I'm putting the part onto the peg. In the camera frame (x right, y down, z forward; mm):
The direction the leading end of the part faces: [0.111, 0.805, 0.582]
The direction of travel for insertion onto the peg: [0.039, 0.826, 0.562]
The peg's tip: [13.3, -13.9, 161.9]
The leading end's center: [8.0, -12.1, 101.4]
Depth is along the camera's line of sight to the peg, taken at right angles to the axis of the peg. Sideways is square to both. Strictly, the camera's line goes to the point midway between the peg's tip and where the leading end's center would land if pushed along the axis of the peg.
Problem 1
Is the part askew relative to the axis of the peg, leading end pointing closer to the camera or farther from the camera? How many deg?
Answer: farther, 2 degrees
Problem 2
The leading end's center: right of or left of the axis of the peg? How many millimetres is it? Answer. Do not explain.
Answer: 0 mm
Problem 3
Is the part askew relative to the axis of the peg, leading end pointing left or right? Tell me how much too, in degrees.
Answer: right, 4 degrees
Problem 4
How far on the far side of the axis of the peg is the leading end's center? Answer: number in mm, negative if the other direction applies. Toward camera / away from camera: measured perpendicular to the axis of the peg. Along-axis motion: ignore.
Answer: -51
